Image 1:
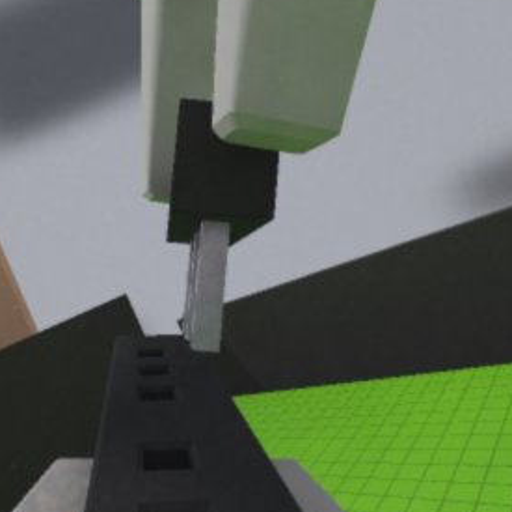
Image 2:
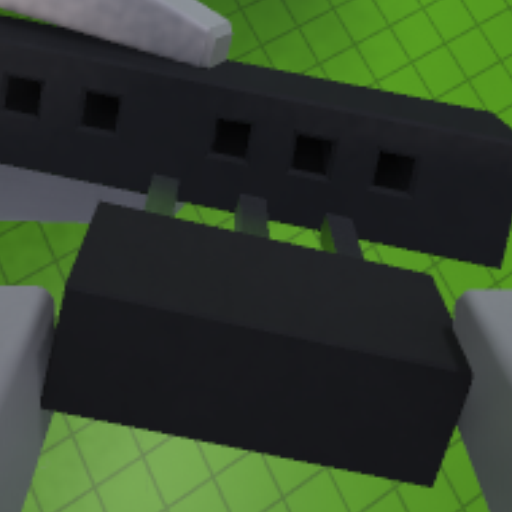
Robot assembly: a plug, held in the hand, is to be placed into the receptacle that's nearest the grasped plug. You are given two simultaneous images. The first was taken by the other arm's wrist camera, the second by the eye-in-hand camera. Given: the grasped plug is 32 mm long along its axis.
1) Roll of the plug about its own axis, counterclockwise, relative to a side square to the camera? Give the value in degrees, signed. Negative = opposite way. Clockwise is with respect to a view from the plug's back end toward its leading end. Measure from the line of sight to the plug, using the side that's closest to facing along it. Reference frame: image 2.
-16
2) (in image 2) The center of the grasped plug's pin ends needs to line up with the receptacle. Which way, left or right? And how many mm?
Right, 8.3 mm
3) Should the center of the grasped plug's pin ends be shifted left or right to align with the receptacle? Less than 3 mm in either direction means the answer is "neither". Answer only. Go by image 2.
Right
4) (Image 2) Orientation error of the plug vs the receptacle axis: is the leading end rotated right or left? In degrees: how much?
Left, 5°
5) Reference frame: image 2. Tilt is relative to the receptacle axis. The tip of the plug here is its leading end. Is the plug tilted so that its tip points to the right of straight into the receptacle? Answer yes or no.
no
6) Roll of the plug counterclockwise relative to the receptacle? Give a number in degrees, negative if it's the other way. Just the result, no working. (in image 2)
-4
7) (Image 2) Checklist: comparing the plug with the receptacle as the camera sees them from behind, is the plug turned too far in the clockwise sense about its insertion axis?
Yes
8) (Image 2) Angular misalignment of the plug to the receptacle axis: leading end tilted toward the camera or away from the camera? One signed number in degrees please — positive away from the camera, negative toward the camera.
-7
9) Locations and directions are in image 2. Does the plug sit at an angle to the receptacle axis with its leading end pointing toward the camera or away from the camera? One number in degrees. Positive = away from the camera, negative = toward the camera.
-7
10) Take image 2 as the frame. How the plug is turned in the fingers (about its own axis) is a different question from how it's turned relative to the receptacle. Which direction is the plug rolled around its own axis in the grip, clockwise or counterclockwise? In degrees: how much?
Clockwise, 13°
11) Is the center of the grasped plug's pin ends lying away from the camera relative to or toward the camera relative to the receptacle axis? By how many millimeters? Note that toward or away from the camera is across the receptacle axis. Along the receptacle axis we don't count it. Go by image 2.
Away, 5.5 mm
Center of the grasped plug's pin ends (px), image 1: x=197, y=339
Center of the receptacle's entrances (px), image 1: x=154, y=369
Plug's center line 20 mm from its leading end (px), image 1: x=208, y=216
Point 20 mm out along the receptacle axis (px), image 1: x=153, y=256
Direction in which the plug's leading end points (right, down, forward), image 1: [-0.10, 0.99, -0.07]
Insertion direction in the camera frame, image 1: [0.01, 1.00, 0.04]
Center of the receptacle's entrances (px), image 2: x=312, y=156
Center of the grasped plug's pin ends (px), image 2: x=250, y=208
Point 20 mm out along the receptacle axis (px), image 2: x=317, y=211
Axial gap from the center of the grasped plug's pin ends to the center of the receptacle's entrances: 6.9 mm
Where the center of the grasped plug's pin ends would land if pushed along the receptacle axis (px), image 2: x=253, y=189
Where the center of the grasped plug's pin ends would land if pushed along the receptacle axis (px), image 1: x=197, y=381
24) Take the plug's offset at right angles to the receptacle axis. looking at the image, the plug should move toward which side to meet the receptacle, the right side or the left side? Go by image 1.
the left side
